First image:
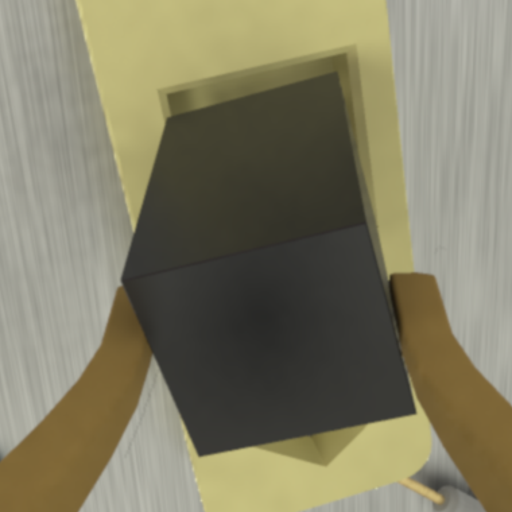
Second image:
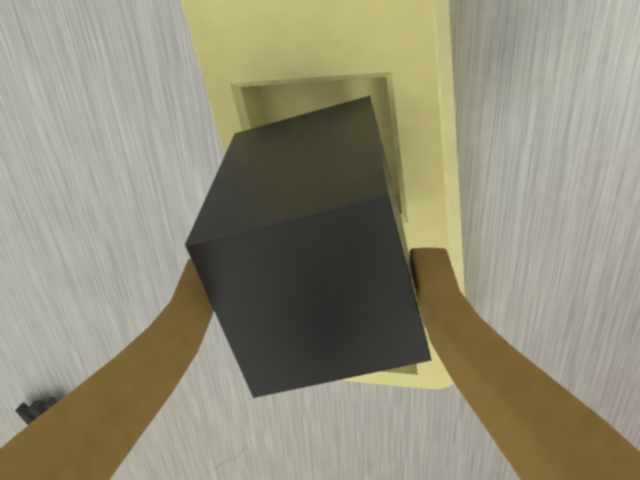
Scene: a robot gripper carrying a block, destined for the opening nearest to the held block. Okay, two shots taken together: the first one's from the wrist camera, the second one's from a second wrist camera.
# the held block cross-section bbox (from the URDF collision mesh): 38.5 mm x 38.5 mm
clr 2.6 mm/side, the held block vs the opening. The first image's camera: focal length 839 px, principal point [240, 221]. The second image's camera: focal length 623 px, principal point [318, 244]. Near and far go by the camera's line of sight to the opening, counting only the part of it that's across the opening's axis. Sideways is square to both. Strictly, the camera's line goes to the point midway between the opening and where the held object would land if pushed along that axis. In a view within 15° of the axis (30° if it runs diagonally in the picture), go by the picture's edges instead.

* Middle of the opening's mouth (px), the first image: [274, 162]
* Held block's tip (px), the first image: [274, 170]
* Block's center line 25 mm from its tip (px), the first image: [274, 225]
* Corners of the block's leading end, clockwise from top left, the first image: [167, 116], [337, 70], [376, 221], [219, 259]
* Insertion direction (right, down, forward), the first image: [-0.22, -0.36, 0.91]
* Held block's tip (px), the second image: [320, 177]
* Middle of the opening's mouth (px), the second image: [321, 155]
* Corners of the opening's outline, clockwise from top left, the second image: [237, 89], [385, 79], [401, 217], [269, 216]
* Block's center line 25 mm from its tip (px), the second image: [318, 215]
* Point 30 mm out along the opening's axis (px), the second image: [289, 207]
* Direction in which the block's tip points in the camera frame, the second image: [0.02, -0.47, 0.88]
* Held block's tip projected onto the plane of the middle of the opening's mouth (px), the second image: [330, 160]
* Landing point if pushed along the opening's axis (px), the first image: [263, 157]

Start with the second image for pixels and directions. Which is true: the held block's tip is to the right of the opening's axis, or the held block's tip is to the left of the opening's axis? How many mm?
3 mm right

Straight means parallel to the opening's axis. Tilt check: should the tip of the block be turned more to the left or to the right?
right

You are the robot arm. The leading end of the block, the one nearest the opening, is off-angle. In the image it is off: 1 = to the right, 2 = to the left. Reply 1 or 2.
2

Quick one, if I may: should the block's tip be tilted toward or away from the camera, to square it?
Toward

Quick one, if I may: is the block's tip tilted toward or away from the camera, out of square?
Away

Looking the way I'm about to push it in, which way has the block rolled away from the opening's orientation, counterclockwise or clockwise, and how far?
Counterclockwise, 7°.

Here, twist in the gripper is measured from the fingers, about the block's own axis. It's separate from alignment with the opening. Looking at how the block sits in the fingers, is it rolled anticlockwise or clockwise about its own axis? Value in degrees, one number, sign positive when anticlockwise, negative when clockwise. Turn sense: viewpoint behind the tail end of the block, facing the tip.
13

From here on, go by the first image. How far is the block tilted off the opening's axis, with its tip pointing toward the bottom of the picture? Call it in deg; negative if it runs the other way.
-8

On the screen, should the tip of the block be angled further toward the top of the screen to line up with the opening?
No

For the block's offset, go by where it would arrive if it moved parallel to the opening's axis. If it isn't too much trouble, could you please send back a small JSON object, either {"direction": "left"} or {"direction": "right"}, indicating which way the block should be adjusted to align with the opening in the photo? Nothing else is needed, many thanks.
{"direction": "right"}

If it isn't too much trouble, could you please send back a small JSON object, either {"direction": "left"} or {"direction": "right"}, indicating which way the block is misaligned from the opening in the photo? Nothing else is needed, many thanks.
{"direction": "left"}
